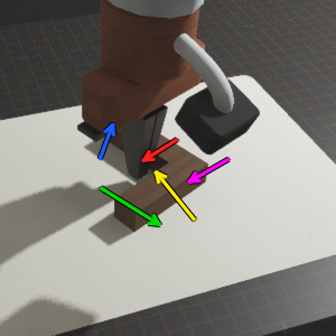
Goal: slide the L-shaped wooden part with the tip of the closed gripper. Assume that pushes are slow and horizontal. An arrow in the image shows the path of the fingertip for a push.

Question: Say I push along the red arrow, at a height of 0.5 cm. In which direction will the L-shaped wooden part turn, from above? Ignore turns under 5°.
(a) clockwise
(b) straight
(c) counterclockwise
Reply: c
